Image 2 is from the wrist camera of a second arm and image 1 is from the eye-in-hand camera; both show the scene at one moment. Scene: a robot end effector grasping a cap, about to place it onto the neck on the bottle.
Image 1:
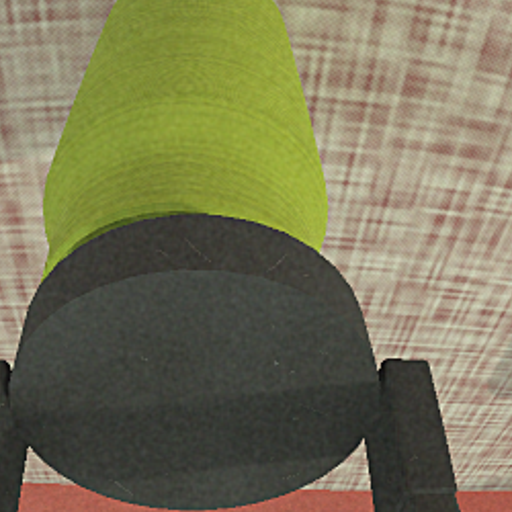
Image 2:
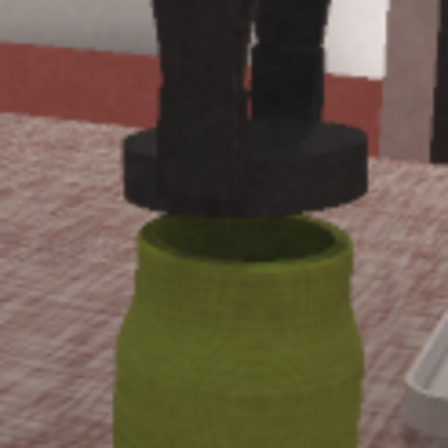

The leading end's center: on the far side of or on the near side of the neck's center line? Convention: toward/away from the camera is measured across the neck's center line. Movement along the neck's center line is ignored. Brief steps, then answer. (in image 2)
Image 2: leading end at (246, 191), neck at (245, 234)
Image 1: leading end at (194, 357), neck at (180, 320)
Let g be the gap along the axis, d the offset away from image 2's camera, and s the offset to the right in image 2
s ≈ -0.4 mm
In image 2 it looks 9.6 mm out along the axis: 0.96 g + 0.28 d = 9.6
In image 1 it looks 2.5 mm across the axis (right is positive): 0.93 d + 0.36 s = 2.5
Solving: g = 9.2 mm, d = 2.8 mm
Answer: Far side
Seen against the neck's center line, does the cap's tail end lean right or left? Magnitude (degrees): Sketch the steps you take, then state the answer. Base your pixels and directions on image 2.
Leading end at (246, 191)
10 mm back along its center line: (244, 146)
If it were straight, that would be at (247, 146)
The difference has a component of 3.2 px left
At about 4.57 px/mm, that's 3.2 / 4.57 = 0.7 mm
Its tail end leans asin(0.7 / 10) = 4° that way, so its leading end points right
Answer: Left, 4°
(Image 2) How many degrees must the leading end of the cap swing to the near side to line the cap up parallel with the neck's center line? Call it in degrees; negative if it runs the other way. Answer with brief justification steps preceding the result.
If it were straight, the cap would be seen about 75° from end-on
It's seen about 78° from end-on
Its tail end leans 78 - 75 = 3° to the far side, so its leading end points to the near side
Answer: -3
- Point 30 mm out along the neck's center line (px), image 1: (173, 479)
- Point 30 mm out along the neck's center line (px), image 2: (251, 100)
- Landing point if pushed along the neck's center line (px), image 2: (244, 230)
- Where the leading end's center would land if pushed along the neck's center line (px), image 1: (195, 315)
